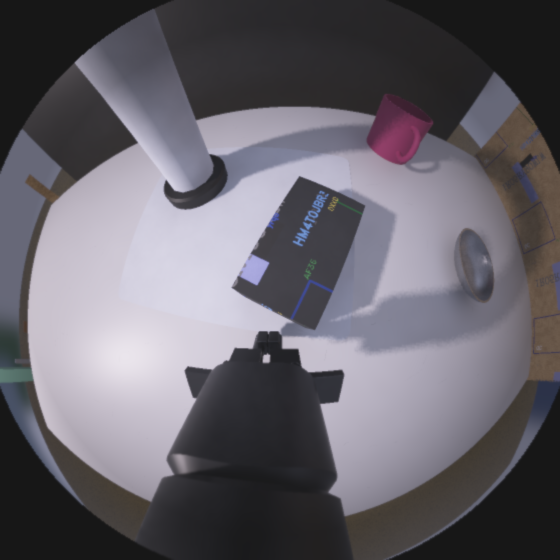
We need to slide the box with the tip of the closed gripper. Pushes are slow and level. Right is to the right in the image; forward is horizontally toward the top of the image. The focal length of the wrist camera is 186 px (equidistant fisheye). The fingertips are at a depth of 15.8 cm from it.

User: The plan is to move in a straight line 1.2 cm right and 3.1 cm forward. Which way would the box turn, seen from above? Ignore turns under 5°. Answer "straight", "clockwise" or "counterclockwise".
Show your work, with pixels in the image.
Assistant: The push goes from (268, 337) to (282, 303).
In the image, it goes mostly up.
The center of mass is at (303, 250). Projected to the push's height, it's at (302, 254).
The push's line passes through the center of mass.
Pushing up, through the center of mass, slides it with almost no turn.
Answer: straight

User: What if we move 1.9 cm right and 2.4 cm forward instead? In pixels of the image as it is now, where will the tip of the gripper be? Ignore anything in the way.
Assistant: (290, 310)

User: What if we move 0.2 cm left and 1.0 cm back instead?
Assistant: (266, 348)

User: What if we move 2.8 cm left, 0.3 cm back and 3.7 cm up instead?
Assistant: (226, 344)

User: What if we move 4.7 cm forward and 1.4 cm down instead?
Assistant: (270, 287)

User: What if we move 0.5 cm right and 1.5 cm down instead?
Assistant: (275, 336)

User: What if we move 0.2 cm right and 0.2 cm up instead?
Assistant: (270, 337)
